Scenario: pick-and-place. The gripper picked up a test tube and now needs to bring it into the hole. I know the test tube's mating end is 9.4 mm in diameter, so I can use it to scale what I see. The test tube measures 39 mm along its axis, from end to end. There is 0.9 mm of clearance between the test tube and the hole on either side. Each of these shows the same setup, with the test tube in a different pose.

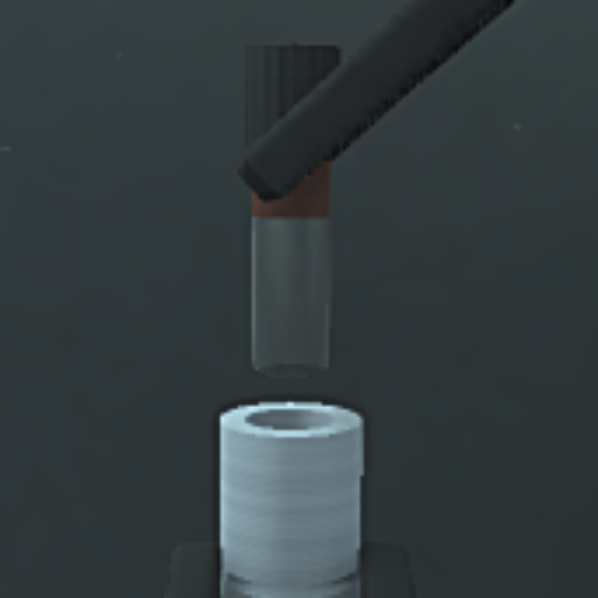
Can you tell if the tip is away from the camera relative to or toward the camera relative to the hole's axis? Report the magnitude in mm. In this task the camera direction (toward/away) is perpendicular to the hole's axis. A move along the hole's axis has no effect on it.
0 mm

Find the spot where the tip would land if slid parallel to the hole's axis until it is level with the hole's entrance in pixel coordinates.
(290, 418)

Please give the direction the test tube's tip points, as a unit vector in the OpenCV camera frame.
[0.00, 0.99, 0.14]

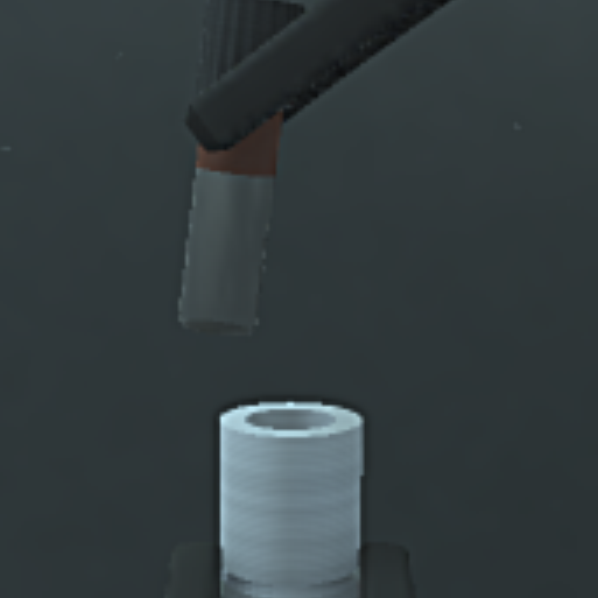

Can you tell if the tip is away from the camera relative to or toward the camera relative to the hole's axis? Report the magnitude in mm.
toward, 1 mm

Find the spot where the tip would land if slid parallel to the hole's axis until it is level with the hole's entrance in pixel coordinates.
(217, 421)

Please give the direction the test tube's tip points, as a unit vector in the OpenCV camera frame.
[-0.13, 0.98, 0.15]

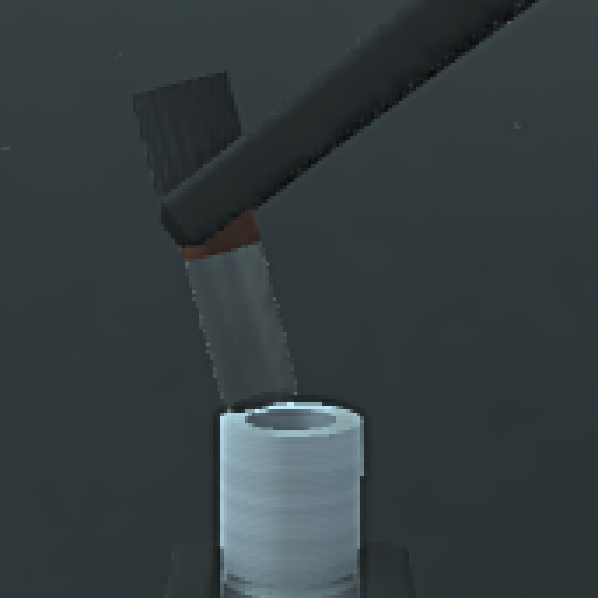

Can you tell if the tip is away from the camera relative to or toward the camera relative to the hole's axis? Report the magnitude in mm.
toward, 2 mm

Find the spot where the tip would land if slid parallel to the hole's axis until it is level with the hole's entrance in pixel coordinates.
(262, 423)

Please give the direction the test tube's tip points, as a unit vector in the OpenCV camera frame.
[0.25, 0.96, 0.14]

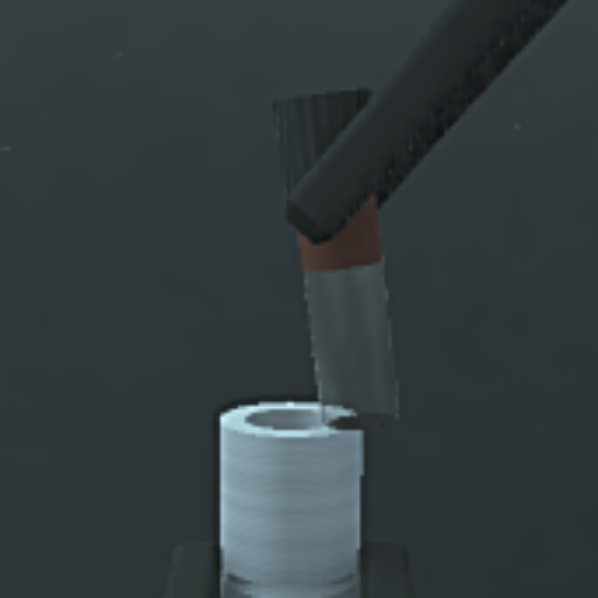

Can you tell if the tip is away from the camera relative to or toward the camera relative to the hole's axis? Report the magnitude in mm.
toward, 4 mm

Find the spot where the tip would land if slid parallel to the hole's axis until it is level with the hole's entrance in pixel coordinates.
(361, 426)

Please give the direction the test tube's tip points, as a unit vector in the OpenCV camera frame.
[0.12, 0.99, 0.12]

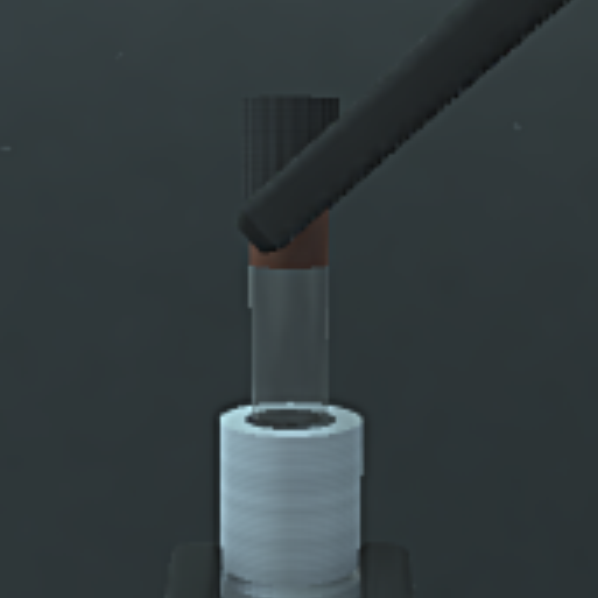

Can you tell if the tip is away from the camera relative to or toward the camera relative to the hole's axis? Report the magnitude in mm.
0 mm

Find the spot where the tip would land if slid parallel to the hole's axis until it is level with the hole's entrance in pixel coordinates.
(289, 418)

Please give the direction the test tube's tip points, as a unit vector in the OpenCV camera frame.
[0.00, 0.99, 0.13]

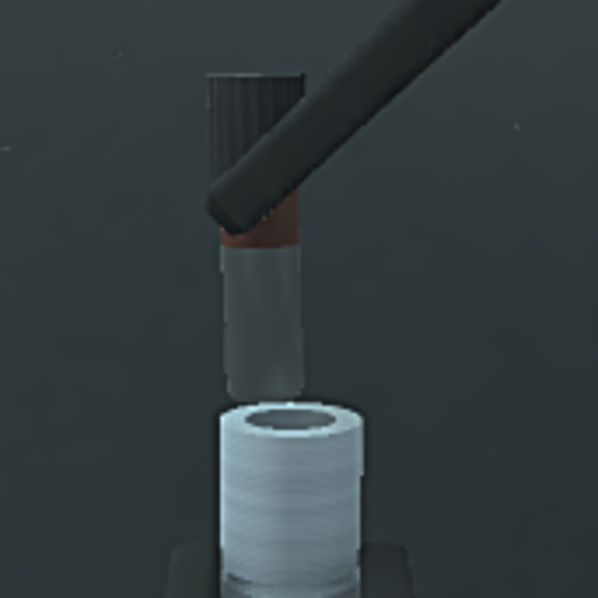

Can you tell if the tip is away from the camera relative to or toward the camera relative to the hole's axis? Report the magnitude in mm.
away, 1 mm

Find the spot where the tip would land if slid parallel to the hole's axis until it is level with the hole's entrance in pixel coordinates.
(265, 416)

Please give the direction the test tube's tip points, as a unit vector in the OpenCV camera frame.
[0.02, 0.98, 0.20]
